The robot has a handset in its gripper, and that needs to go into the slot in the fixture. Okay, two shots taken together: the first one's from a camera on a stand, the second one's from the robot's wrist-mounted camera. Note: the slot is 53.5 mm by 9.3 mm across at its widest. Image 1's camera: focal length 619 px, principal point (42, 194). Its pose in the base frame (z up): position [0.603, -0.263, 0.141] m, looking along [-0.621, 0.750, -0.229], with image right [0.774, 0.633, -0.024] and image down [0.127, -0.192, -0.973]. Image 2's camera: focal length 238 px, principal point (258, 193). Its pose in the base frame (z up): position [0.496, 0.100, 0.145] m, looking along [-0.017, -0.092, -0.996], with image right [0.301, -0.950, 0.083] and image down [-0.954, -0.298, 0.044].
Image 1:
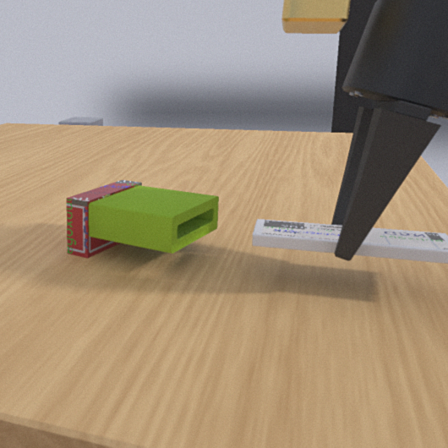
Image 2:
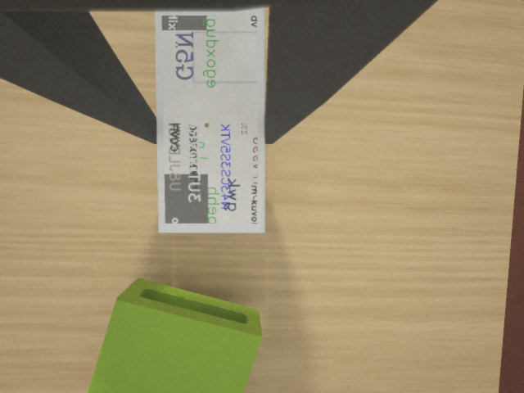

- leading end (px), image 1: (254, 231)
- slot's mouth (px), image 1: (196, 223)
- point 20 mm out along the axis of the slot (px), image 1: (225, 228)
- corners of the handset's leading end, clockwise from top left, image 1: (256, 219), (256, 228), (251, 245), (252, 234)
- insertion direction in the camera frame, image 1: [-0.77, -0.13, 0.62]
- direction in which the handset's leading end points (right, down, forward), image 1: [-0.93, -0.07, 0.36]
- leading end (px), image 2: (212, 232)
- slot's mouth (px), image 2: (195, 305)
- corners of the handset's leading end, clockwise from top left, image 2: (159, 233), (164, 230), (263, 230), (263, 233)
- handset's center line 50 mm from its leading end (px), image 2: (211, 130)
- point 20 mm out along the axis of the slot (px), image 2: (207, 267)
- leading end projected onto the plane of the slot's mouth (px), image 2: (190, 303)
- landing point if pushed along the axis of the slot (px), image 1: (198, 222)
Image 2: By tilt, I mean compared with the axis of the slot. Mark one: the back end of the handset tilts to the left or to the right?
left
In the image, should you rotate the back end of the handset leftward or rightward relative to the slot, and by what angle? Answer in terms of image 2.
Rightward, 18°
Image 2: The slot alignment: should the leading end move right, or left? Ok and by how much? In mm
right, 3 mm
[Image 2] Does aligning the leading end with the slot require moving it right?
yes
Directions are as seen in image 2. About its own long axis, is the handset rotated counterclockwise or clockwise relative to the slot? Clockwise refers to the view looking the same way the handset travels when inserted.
clockwise
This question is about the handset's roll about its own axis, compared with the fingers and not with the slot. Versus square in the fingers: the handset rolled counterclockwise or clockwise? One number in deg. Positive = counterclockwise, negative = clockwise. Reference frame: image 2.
0
